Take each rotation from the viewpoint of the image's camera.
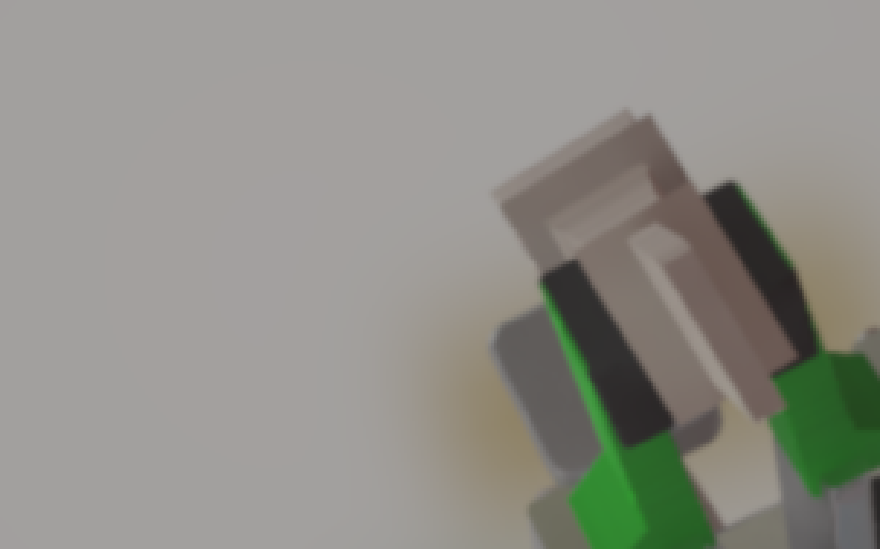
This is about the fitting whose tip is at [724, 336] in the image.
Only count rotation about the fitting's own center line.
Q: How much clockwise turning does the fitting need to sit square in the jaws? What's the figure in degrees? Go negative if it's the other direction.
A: +4.3

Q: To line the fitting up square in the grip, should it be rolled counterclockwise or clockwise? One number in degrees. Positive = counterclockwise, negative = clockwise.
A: -4.3
